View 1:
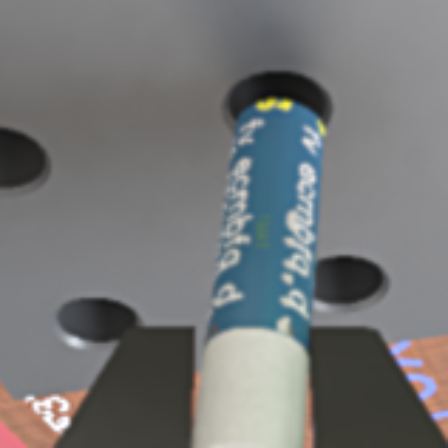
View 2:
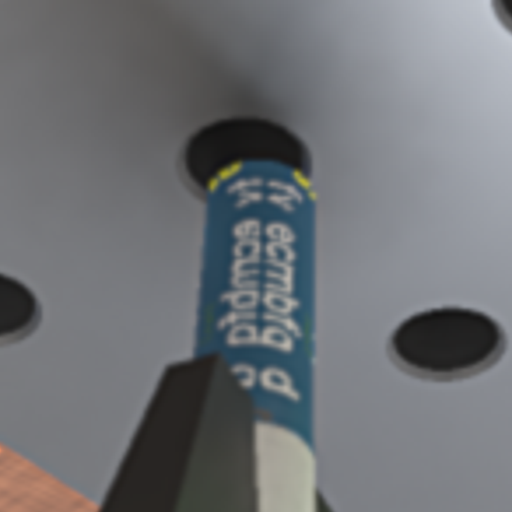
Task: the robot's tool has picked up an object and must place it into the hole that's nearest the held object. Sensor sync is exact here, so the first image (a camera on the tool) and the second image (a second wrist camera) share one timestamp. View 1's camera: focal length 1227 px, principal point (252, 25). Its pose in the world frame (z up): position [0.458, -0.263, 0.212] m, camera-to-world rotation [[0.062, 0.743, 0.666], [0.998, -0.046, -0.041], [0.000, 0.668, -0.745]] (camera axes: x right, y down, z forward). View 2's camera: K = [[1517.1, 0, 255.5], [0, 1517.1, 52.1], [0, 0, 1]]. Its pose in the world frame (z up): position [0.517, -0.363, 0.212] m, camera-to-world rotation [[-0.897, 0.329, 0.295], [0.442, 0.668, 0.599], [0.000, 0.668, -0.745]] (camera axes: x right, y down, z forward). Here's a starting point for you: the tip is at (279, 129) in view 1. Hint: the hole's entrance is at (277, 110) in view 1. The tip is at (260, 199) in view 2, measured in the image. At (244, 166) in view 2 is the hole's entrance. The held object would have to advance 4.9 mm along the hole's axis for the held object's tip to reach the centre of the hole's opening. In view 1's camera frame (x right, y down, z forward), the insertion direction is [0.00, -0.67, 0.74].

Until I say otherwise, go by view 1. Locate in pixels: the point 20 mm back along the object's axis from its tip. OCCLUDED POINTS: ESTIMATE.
(265, 266)

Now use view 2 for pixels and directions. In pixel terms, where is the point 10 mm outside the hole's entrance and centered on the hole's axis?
(243, 242)

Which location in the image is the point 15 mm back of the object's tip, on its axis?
(255, 313)

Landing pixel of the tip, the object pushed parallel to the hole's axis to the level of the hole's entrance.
(260, 162)

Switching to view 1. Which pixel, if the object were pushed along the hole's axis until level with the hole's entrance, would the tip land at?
(279, 100)

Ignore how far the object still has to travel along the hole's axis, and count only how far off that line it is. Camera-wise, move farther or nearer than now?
Farther

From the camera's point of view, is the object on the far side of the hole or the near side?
The near side

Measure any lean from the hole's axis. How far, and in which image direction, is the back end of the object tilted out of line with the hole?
5° to the left

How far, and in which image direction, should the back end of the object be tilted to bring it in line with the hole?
5° to the right

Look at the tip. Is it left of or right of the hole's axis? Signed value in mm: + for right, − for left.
+0.3

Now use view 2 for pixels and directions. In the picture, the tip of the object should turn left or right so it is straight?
left
